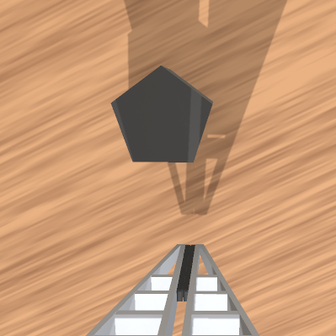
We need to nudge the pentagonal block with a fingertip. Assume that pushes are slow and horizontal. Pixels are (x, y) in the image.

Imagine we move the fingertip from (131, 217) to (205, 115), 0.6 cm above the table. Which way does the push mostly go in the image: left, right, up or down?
up

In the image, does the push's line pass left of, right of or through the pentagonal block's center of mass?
Right of it

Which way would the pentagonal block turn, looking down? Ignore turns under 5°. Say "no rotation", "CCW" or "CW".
CCW
